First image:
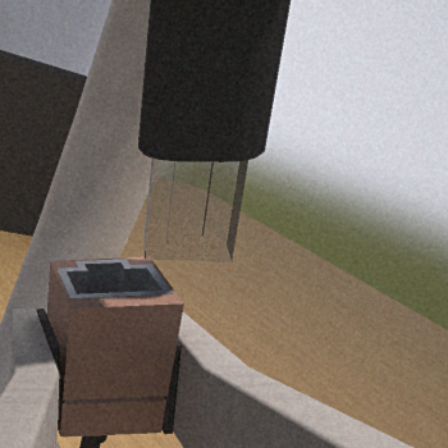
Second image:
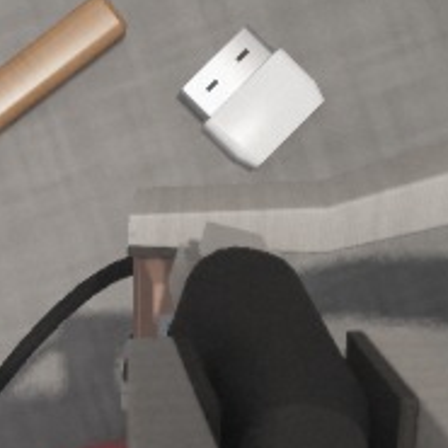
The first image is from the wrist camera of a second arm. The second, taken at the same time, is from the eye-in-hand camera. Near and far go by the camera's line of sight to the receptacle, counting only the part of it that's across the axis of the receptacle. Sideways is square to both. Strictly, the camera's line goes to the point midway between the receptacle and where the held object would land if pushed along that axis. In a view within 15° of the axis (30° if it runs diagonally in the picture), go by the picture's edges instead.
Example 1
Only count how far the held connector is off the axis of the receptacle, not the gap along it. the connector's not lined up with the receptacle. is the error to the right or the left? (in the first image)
to the right
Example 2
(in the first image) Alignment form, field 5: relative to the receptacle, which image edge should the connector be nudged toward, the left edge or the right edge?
Left edge
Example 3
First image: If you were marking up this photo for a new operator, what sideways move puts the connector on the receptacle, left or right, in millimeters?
Left, 9.5 mm
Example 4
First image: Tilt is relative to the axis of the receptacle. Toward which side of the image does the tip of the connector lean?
Right
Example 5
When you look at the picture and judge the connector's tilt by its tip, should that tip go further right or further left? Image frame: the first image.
The tip should go further left.
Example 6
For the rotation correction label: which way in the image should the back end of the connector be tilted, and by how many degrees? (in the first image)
Right, 2°
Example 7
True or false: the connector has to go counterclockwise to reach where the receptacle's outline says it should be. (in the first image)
True.
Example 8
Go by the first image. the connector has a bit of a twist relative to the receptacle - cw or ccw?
cw
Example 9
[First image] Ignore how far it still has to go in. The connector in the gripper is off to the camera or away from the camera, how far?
Away from the camera, 4.1 mm.
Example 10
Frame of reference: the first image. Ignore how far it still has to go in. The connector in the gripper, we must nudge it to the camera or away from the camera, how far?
To the camera, 4.1 mm.
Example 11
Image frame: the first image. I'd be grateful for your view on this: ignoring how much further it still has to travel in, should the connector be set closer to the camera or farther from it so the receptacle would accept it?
closer
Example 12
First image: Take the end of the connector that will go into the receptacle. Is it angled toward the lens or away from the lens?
Toward the lens
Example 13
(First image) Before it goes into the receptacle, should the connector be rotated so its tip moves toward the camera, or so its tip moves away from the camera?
It should be rotated so its tip moves away from the camera.
